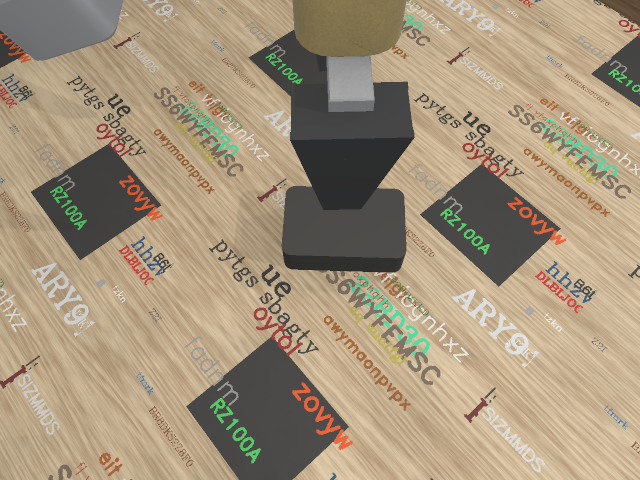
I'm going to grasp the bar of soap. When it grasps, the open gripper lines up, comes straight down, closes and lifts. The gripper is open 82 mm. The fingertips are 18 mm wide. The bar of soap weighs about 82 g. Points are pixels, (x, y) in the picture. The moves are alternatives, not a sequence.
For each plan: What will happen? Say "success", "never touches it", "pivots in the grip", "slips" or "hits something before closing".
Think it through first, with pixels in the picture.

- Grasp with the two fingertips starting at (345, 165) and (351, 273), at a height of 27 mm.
Way in: clear.
Between the pads: nothing. They close 3 mm short of it.
Answer: never touches it

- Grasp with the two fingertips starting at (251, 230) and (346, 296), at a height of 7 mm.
Way in: clear.
The fingers overlap it by 17 mm from their tips.
They meet a corner or a slope.
That's too steep for friction to hold.
Answer: slips

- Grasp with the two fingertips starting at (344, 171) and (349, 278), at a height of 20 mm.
Way in: clear.
The fingers overlap it by 4 mm from their tips.
Width at the pads: 53 mm
Once gripped, the pads press on it head-on.
Weight: about 82 g
Center of mass: (343, 229), 2 mm horizontally from the middle of where it's gripped
The pads can hold that.
Answer: success

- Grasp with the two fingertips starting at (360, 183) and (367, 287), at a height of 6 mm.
Way in: clear.
The fingers overlap it by 18 mm from their tips.
Width at the pads: 53 mm
Once gripped, the pads press on it head-on.
Weight: about 82 g
Center of mass: (343, 229), 15 mm horizontally from the middle of where it's gripped
The pads can hold that.
Answer: success

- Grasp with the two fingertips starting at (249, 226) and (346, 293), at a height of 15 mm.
Way in: clear.
The fingers overlap it by 9 mm from their tips.
They meet a corner or a slope.
That's too steep for friction to hold.
Answer: slips
